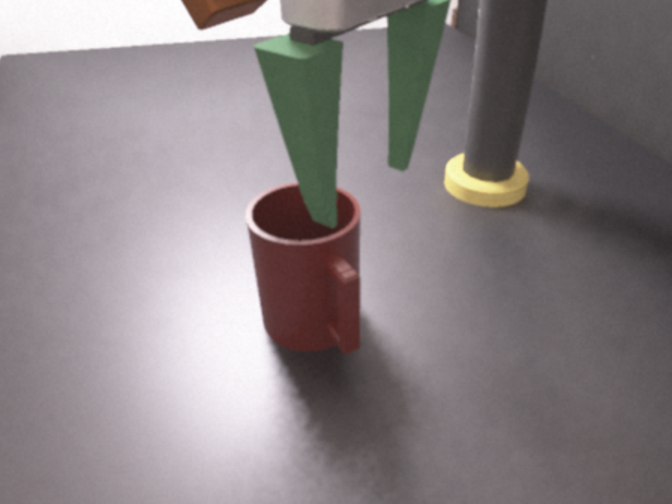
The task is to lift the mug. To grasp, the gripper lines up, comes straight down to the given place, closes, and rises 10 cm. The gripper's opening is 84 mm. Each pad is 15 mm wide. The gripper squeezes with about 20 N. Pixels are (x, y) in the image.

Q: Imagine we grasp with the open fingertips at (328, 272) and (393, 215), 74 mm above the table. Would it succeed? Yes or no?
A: No
